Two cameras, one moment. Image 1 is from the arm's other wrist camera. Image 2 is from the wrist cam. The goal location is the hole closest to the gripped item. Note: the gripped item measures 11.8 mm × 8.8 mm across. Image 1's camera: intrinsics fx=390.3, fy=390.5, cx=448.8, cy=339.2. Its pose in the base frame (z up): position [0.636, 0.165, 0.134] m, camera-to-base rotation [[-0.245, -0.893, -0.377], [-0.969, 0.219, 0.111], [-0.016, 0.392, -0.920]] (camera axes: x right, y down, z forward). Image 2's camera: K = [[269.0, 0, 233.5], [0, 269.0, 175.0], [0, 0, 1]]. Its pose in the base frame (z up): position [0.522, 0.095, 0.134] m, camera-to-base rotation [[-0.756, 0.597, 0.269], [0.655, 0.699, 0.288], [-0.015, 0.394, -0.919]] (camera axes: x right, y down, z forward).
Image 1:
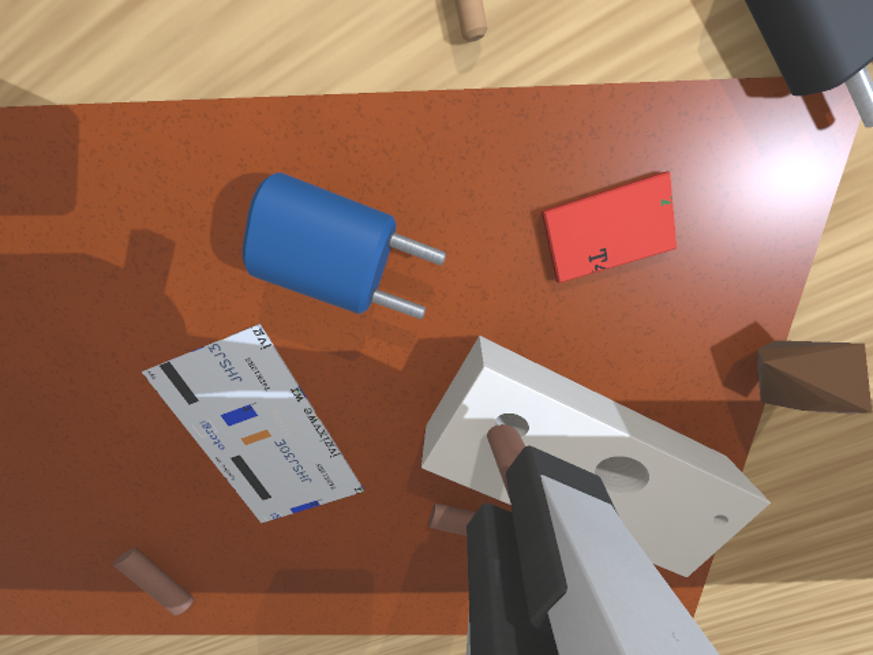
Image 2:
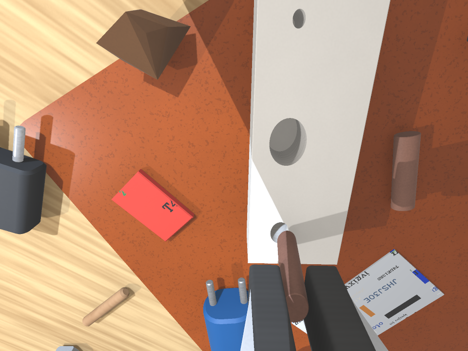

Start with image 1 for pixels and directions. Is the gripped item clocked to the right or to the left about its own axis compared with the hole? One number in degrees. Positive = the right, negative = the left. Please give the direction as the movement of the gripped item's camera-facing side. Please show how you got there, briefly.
Across its tip, its midline runs from (497, 446) to (510, 425)
Matched to the hole, that would run from (497, 446) to (510, 425)
So it's rolled about 0°
Final answer: 0
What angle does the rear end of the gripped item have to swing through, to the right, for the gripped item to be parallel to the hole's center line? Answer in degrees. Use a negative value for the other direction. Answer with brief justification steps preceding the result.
Tip at (503, 436)
10 mm back along its center line: (511, 455)
If it were straight, that would be at (507, 457)
The difference has a component of 4.8 px to the right
At about 3.33 px/mm, that's 4.8 / 3.33 = 1.4 mm
Its rear end leans asin(1.4 / 10) = 8° that way, so its tip points to the left
Final answer: -8
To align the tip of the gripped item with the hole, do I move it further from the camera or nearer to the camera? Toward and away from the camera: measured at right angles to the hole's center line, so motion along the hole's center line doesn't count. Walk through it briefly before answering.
Image 1: tip at (503, 436), hole at (512, 425)
Image 2: tip at (286, 241), hole at (279, 232)
Let g be the gap along the axis, d the offset away from image 1's camera, and s the offset to the right in image 1
s ≈ -3.4 mm
In image 1 it looks 2.9 mm out along the axis: 0.59 g + 0.81 d + 0.02 s = 2.9
In image 2 it looks 4.5 mm out along the axis: 0.59 g - 0.33 d - 0.74 s = 4.5
Solving: g = 3.8 mm, d = 0.9 mm
Final answer: Nearer
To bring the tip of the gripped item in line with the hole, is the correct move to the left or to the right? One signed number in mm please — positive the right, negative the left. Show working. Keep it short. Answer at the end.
Tip at (503, 436), hole at (512, 425)
Gap along the axis ≈ 3.8 mm
Pushed straight in, it lands at (502, 429)
Its miss has a component of 10.2 px to the left
Scale that way ≈ 3.01 px/mm
Offset = 10.2 / 3.01 = 3.4 mm
Final answer: 3.4
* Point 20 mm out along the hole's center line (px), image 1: (521, 467)
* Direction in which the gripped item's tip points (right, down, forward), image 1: [-0.12, -0.34, 0.93]
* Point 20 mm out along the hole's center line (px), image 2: (286, 261)
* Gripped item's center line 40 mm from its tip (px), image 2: (294, 305)
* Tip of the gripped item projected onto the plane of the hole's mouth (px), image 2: (285, 236)
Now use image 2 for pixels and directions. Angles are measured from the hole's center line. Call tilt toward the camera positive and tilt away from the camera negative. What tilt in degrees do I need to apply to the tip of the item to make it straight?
+7°
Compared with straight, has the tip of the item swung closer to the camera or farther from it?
farther
